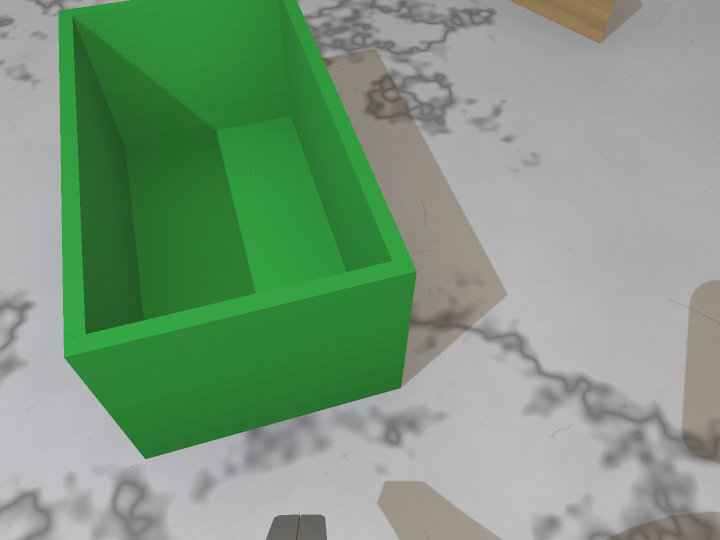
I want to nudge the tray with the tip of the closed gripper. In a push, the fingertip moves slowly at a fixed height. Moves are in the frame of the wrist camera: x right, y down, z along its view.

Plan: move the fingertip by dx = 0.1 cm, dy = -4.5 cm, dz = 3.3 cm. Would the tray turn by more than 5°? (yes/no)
yes

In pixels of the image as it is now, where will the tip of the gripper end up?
(318, 278)

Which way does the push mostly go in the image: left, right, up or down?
up

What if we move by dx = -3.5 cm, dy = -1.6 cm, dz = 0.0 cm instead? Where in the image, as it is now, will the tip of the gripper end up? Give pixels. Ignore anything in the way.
(110, 439)

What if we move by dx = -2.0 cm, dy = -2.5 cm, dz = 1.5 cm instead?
(212, 376)

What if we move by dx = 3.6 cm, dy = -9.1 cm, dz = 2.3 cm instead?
(469, 73)

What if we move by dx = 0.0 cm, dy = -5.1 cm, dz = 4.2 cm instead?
(316, 254)
